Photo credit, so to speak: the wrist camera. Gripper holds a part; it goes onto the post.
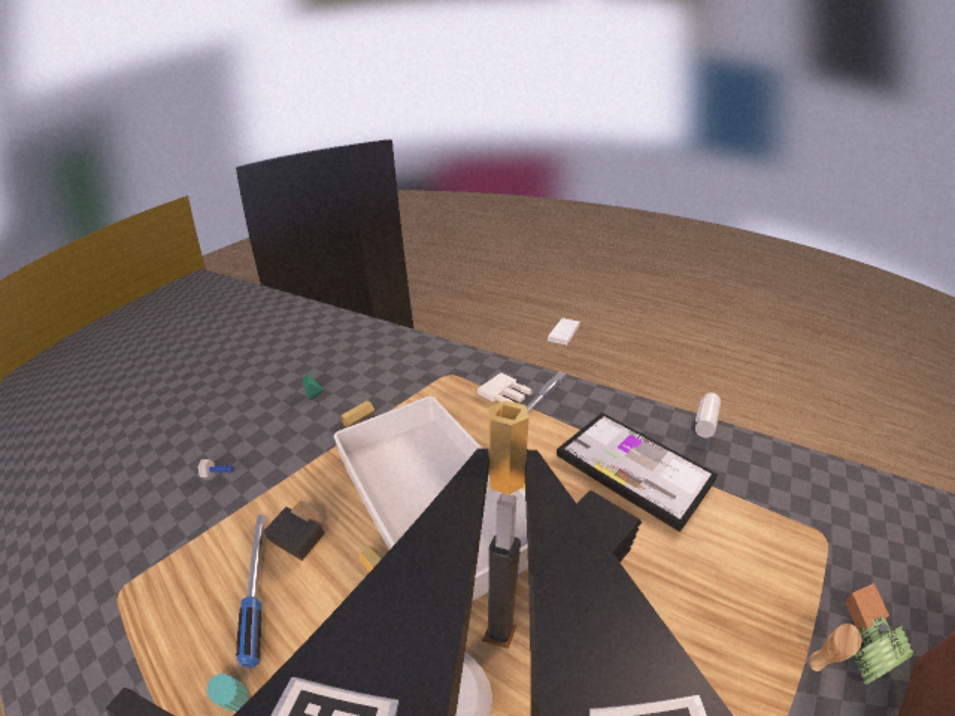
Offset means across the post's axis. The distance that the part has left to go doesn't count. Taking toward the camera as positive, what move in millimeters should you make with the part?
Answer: -1.7 mm
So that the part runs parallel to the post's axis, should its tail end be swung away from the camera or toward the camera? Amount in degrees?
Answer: 0°
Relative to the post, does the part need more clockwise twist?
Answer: No.
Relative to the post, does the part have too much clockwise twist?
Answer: Yes.
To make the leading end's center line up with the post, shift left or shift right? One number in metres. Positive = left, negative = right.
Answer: -0.0005
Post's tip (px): (506, 497)
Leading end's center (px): (506, 482)
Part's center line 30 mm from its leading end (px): (508, 414)
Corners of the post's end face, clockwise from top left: (502, 491), (515, 494), (511, 504), (498, 500)
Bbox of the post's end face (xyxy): [498, 491, 515, 504]
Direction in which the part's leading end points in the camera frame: [0.02, 0.89, 0.45]
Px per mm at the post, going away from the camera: 1.9
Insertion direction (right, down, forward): [0.02, 0.89, 0.45]
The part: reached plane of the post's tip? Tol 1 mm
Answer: No
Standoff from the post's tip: 0.0101 m
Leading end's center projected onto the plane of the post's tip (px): (505, 501)
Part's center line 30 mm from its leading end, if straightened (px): (508, 414)
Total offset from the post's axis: 0.0018 m
